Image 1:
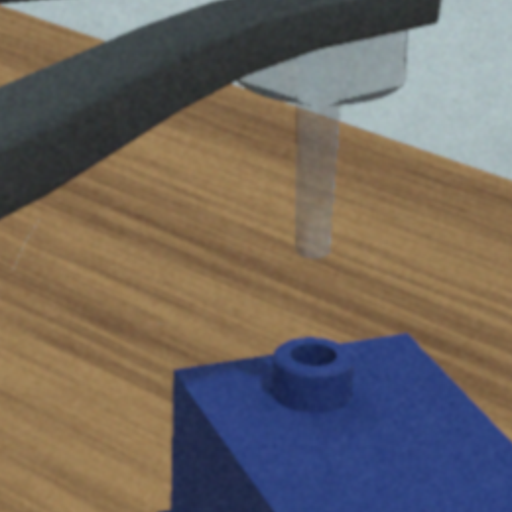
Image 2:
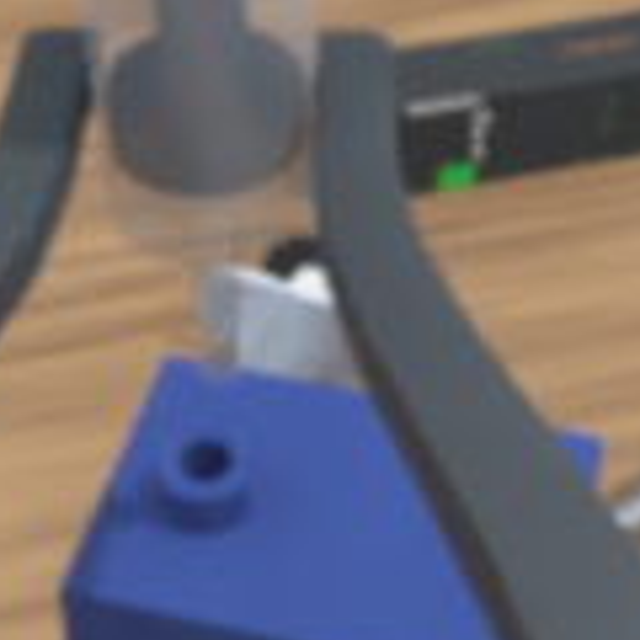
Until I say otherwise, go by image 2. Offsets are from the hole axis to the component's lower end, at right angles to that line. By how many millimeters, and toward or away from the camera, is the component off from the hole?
3.3 mm toward the camera.
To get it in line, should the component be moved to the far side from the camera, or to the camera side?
To the far side from the camera, 3.3 mm.
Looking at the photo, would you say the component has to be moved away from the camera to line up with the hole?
Yes
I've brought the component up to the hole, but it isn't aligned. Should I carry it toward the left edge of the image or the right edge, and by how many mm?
The left edge, 2.2 mm
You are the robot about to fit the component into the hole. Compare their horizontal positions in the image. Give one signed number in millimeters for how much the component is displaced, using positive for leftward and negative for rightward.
-2.2 mm
